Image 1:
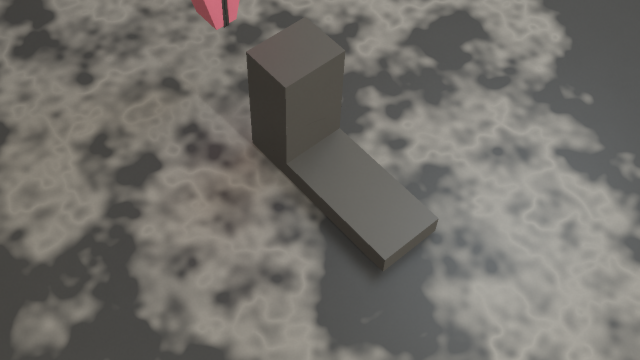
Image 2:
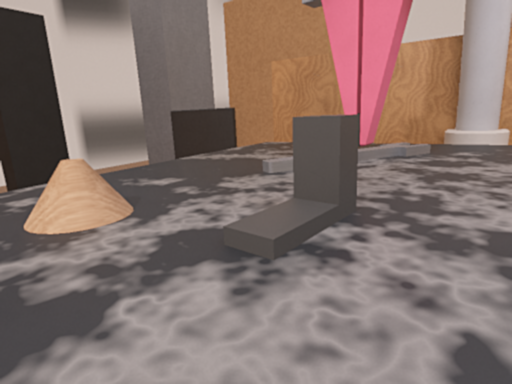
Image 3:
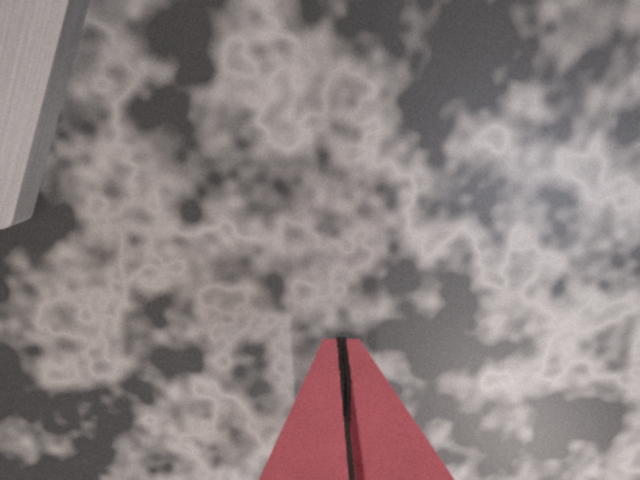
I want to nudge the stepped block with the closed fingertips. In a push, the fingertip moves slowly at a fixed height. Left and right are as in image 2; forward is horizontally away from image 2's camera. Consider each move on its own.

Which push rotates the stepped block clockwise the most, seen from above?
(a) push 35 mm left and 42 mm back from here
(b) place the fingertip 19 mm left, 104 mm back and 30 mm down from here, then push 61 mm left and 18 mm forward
(b)
